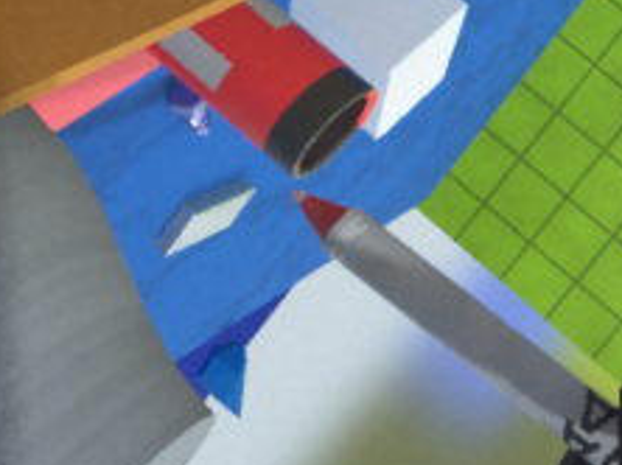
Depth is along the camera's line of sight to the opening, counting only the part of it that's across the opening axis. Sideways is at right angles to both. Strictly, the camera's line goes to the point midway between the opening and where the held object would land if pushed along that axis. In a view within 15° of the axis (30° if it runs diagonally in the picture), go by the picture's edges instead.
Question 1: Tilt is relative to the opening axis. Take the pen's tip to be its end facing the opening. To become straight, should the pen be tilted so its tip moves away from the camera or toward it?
It should be tilted so its tip moves toward the camera.
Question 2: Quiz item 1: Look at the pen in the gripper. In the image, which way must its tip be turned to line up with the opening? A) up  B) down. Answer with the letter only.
A
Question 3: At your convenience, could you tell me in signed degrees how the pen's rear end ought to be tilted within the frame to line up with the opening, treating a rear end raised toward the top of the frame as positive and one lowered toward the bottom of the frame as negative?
-3°
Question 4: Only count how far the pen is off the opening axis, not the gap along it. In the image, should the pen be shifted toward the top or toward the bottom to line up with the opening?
Toward the top
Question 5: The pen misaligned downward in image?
Yes
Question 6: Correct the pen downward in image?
No
